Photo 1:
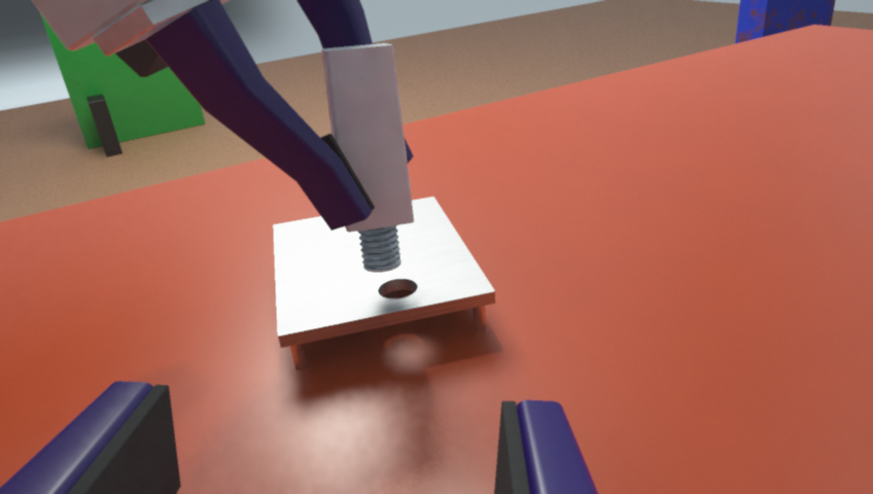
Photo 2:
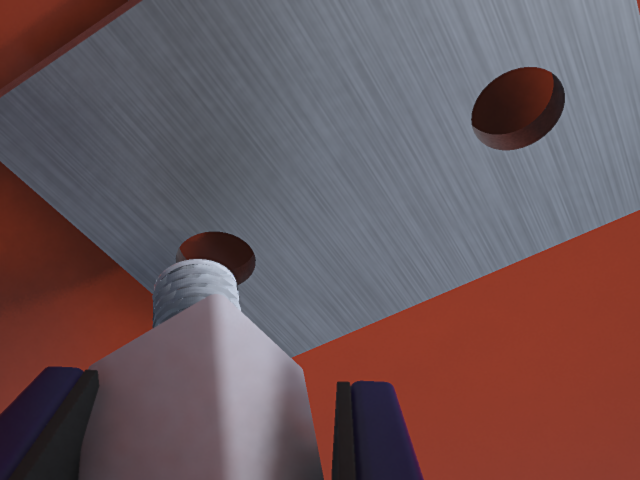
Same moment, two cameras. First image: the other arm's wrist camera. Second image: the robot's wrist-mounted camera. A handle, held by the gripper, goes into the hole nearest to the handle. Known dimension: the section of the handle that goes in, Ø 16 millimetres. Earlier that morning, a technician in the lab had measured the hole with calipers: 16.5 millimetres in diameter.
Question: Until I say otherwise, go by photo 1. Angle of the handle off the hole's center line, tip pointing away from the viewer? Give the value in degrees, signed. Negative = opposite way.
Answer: -7
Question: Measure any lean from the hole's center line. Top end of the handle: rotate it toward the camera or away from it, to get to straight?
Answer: Toward
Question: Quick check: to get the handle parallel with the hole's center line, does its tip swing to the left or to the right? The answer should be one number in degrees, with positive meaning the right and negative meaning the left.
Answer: 1
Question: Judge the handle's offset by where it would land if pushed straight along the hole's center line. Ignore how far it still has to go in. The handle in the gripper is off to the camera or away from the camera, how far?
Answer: To the camera, 1 mm.
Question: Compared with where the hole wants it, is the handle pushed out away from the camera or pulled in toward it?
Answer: Pulled in
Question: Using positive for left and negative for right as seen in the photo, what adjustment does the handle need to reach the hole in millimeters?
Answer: -5 mm
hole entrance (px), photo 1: (397, 288)
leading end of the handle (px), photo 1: (382, 265)
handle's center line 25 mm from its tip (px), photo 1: (375, 205)
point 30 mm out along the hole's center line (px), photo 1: (388, 222)
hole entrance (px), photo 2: (216, 261)
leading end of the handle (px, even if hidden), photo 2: (195, 288)
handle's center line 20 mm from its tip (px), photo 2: (200, 372)
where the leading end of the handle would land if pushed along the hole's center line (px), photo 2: (200, 247)
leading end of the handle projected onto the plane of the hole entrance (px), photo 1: (386, 291)
